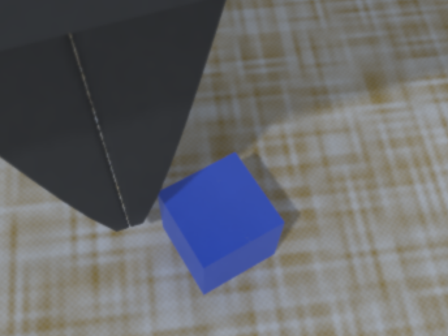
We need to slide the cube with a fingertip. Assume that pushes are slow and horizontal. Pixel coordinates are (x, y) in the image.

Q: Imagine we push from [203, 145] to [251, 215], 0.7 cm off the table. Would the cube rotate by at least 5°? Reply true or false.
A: true
